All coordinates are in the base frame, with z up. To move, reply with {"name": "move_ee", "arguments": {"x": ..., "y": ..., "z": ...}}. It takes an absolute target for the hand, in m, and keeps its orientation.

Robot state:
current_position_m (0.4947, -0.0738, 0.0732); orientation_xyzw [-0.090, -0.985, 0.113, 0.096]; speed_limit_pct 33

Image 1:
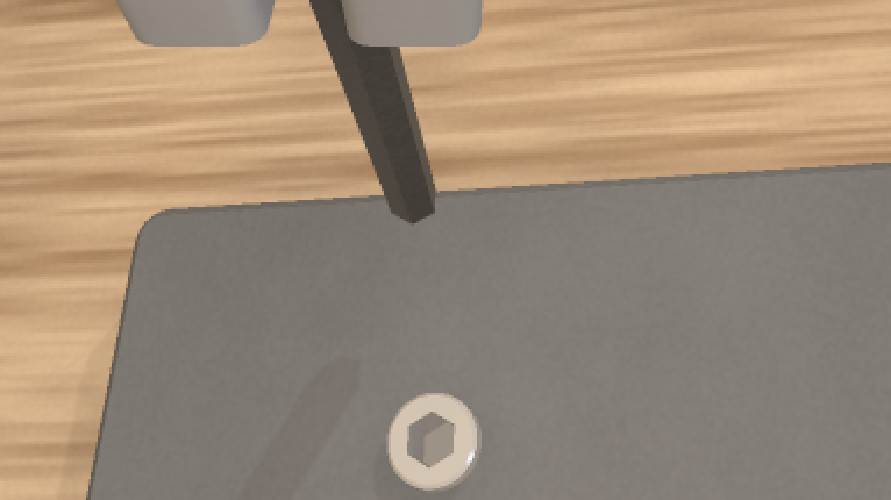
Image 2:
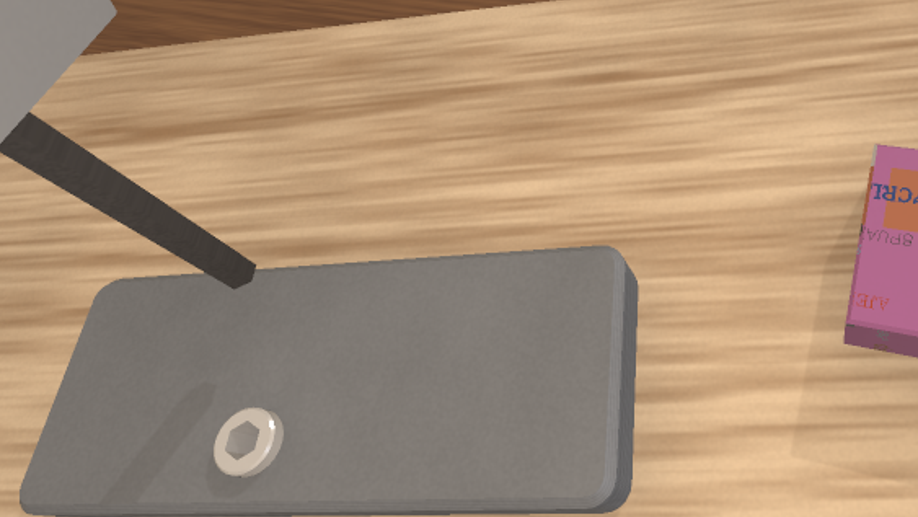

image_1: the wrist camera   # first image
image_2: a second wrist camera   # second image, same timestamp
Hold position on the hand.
{"name": "move_ee", "arguments": {"x": 0.4947, "y": -0.0738, "z": 0.0732}}

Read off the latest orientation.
[-0.090, -0.985, 0.113, 0.096]
